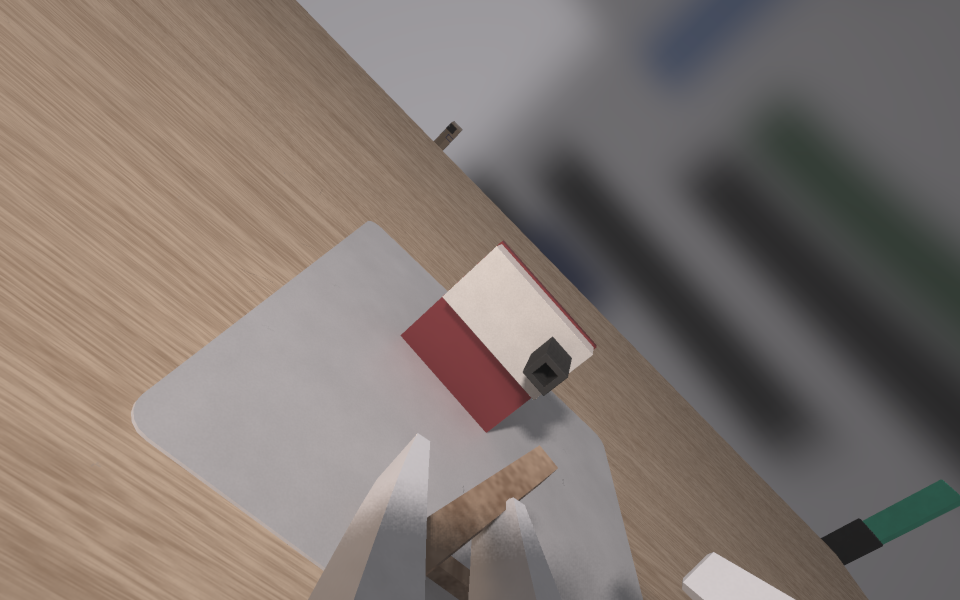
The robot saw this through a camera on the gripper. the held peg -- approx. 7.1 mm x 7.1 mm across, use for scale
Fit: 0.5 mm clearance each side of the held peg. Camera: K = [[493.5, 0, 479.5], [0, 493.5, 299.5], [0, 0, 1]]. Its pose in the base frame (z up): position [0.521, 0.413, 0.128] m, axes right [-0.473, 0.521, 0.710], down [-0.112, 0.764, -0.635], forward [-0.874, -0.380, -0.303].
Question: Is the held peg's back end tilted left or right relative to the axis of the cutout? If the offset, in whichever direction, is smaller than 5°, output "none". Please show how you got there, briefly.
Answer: Leading end at (540, 464)
30 mm back along its center line: (478, 509)
If it were straight, that would be at (522, 541)
The difference has a component of 51.3 px left
At about 5.06 px/mm, that's 51.3 / 5.06 = 10.1 mm
Its back end leans asin(10.1 / 30) = 20° that way, so its leading end points right
Answer: left

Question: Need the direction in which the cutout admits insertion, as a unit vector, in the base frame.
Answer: [-0.92, -0.38, 0.00]

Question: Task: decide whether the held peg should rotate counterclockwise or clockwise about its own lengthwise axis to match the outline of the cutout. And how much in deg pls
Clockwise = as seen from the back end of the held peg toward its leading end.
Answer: 7° clockwise

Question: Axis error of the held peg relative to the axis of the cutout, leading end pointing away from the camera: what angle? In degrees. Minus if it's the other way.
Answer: +4

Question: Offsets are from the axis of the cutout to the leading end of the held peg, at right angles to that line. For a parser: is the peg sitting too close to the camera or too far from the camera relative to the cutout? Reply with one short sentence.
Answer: It is too close to the camera.

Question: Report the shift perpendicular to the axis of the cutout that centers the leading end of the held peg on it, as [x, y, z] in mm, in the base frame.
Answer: [0.0, 0.1, -12.1]

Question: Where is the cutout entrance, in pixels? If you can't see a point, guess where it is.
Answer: (544, 375)

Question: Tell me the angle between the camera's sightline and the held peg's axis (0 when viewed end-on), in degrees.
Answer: 31

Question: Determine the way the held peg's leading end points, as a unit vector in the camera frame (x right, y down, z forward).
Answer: [0.53, -0.02, 0.85]

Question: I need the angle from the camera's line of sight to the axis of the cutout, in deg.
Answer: 21

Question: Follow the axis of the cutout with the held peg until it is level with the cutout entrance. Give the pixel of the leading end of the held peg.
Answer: (565, 358)
